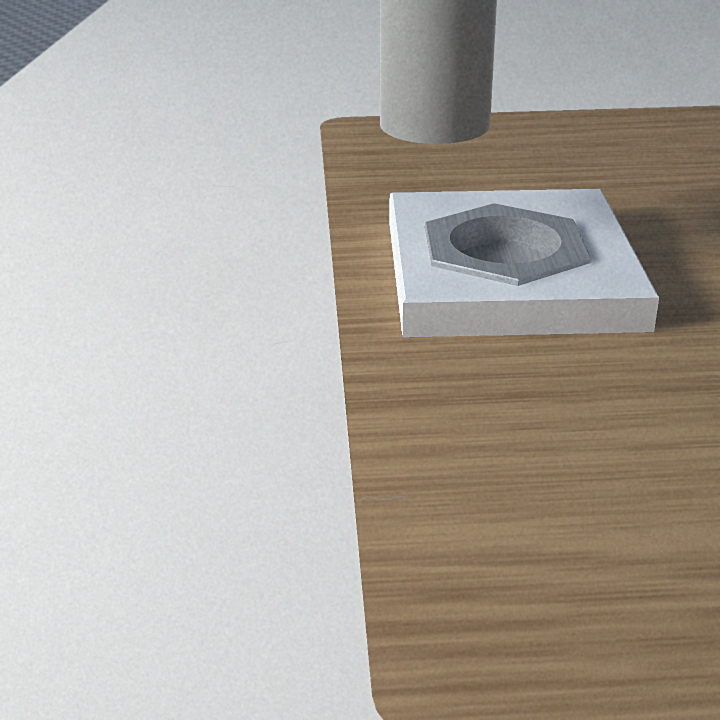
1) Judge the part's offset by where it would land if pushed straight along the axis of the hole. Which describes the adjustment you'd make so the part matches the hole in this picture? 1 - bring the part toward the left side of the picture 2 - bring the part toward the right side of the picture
2
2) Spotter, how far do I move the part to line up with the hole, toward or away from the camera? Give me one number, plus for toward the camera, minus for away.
+2 mm
